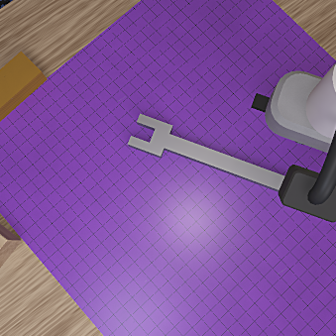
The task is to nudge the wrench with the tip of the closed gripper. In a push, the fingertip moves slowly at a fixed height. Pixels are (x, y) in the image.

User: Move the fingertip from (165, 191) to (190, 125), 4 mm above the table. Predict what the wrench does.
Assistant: It slides, and turns clockwise by about 20° (seen from above).

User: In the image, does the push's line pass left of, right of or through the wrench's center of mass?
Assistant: Left of it

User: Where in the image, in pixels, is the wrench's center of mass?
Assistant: (212, 158)

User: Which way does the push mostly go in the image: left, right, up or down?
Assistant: up
